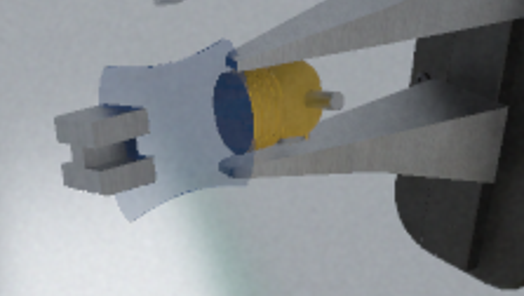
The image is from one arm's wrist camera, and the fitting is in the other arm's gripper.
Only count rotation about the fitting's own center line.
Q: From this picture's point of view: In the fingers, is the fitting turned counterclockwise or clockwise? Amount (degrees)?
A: counterclockwise, 16.1 degrees

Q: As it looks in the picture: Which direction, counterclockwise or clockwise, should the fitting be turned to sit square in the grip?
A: clockwise

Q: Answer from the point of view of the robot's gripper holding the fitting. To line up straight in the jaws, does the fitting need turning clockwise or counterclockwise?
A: counterclockwise

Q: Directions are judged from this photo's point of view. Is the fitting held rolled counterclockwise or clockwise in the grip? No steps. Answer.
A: counterclockwise
